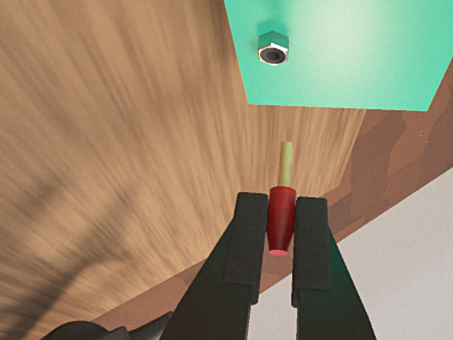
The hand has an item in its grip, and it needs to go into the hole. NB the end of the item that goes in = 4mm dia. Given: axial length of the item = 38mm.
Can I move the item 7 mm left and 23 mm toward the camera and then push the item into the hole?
Not yet. Swing the item's back end 3° away from the camera, pivoting on its tip. Then make that move, and guide it straight in.

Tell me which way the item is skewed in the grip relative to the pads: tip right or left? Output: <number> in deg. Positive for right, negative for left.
0
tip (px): (286, 142)
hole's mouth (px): (272, 55)
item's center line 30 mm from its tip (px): (280, 227)
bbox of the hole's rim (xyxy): [265, 51, 279, 60]
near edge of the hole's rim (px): (273, 51)
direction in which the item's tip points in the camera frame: [0.06, -0.91, 0.41]
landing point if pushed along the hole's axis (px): (290, 99)
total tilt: 3°
